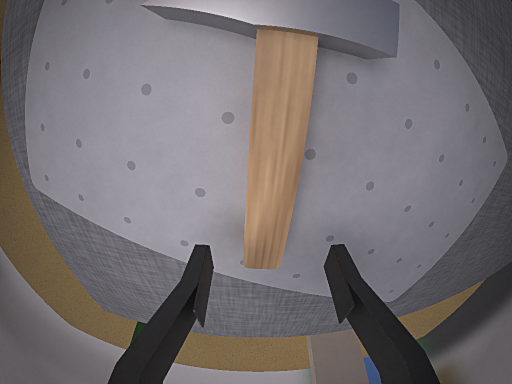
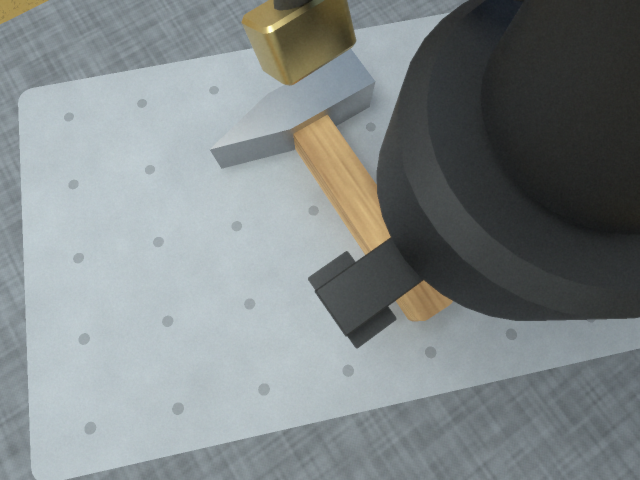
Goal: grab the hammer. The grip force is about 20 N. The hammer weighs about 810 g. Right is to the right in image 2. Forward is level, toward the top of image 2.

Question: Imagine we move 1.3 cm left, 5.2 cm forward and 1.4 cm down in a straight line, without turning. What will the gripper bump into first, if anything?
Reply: Nothing
